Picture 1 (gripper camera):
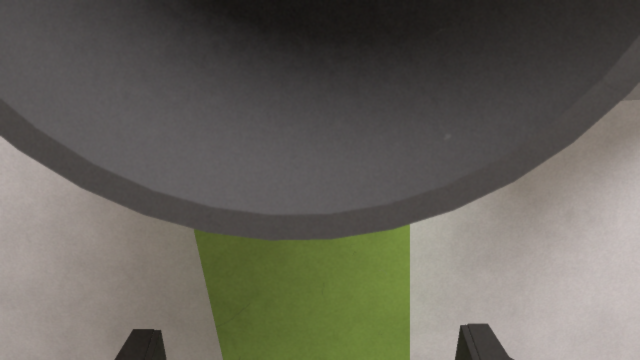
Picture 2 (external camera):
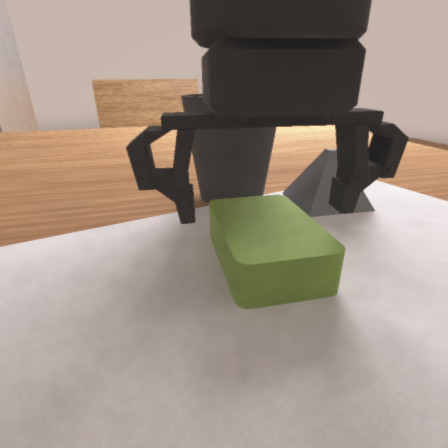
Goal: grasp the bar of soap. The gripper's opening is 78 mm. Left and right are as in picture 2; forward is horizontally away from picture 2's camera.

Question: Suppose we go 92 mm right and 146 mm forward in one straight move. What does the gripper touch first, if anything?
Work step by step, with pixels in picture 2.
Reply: Path of the gripper's tip: (266, 212) to (341, 154)
Height above the table: 30 mm to 30 mm
After 70 mm, the body of the gripper hits the cup at (264, 96).
Answer: The cup
